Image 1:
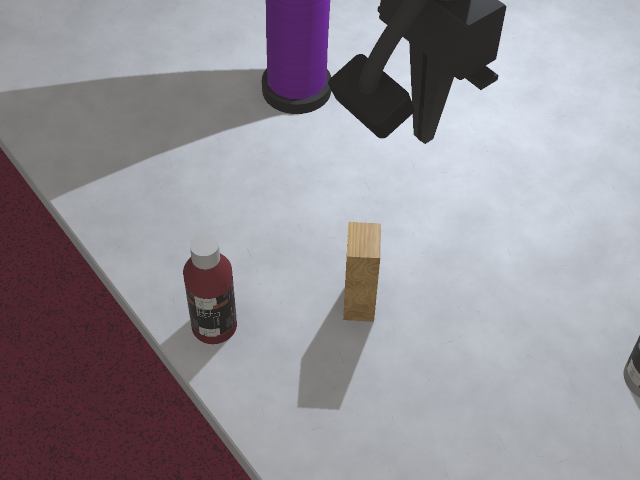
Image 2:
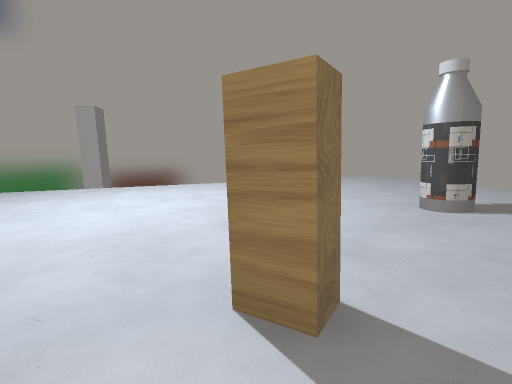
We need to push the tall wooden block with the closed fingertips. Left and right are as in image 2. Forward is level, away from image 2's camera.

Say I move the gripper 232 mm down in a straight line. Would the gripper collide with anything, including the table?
No
